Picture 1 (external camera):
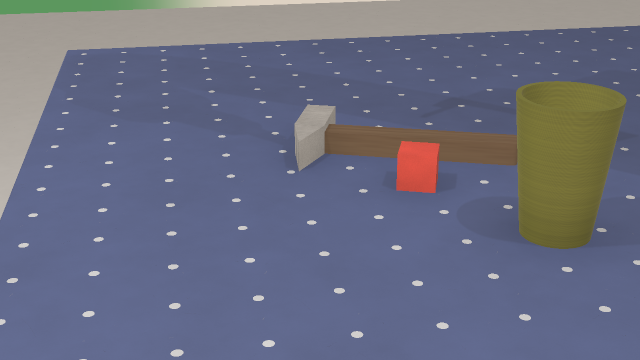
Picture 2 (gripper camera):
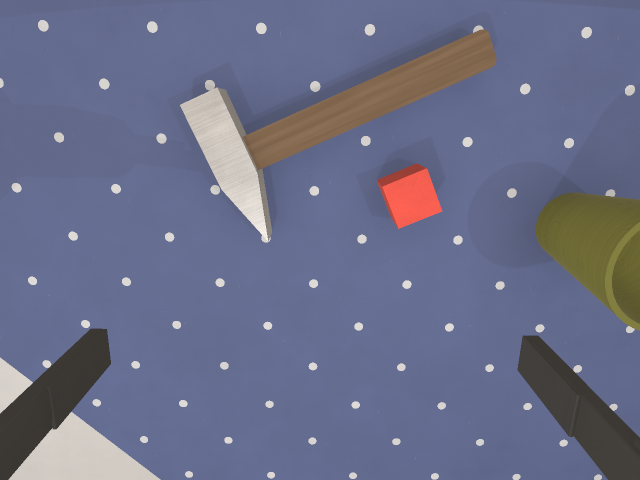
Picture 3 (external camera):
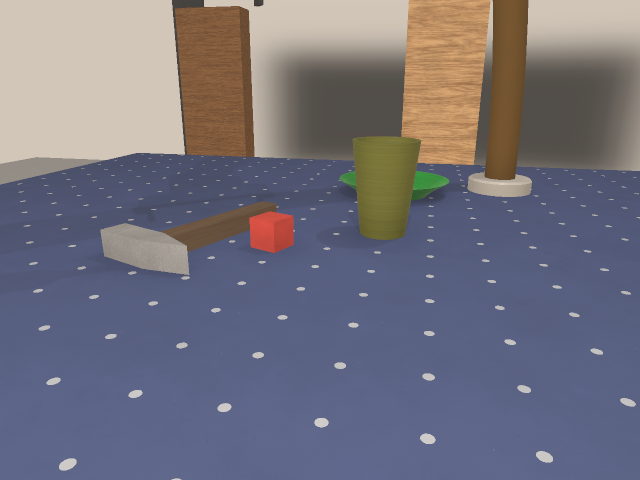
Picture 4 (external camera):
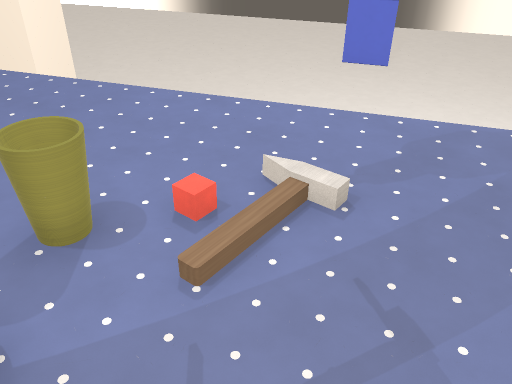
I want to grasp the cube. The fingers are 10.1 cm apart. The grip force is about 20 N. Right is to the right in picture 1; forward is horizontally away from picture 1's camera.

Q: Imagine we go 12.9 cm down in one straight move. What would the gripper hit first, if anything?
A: Nothing
